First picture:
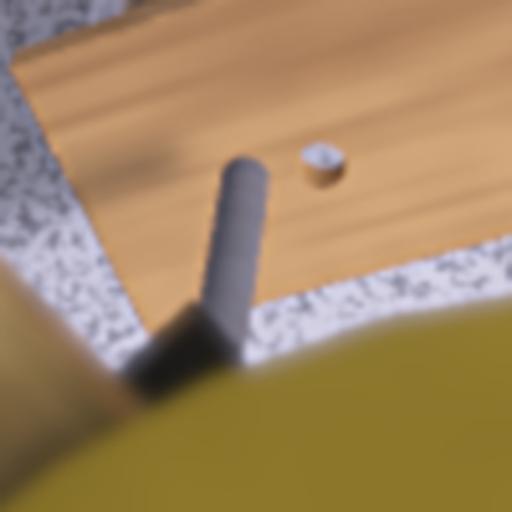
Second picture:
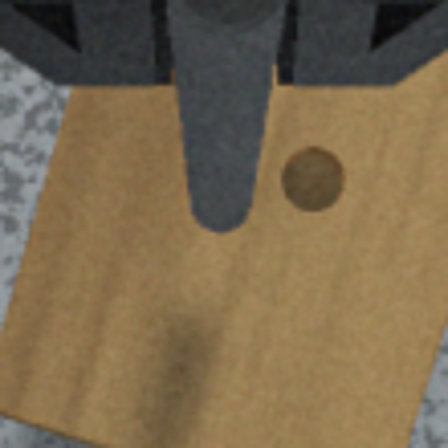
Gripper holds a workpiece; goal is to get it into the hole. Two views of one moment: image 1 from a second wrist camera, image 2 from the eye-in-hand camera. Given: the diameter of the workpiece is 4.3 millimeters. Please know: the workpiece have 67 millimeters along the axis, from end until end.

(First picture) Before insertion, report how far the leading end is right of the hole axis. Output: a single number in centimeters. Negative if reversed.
-0.65
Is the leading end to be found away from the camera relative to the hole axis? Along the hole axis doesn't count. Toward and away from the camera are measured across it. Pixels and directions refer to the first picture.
No
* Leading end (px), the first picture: (245, 176)
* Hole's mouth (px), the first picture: (320, 166)
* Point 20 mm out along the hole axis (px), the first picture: (307, 290)
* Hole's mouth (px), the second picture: (313, 179)
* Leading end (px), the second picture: (220, 201)
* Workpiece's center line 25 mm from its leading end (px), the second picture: (222, 149)
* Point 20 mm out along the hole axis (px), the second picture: (329, 140)
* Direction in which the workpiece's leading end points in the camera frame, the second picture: [-0.01, -0.15, 0.99]
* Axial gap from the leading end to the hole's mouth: 0.85 cm
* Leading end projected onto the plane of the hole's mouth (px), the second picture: (220, 214)
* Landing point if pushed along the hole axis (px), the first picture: (253, 128)
